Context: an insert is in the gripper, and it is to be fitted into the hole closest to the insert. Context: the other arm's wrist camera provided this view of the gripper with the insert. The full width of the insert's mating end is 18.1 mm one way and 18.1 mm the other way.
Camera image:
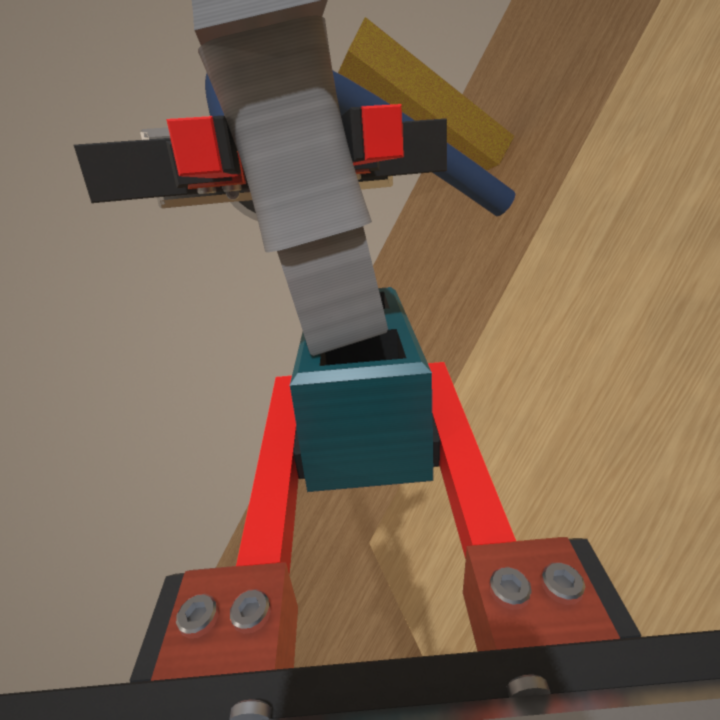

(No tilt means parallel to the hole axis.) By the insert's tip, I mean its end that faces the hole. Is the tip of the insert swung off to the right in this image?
Yes.
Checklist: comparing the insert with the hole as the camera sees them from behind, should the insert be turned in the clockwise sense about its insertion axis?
Yes
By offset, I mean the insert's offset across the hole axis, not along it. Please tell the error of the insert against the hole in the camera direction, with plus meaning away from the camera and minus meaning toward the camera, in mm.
+4.6 mm
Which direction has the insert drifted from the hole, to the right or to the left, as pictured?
It has drifted to the left.
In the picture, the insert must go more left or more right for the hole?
More right
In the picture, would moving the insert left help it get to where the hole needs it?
No
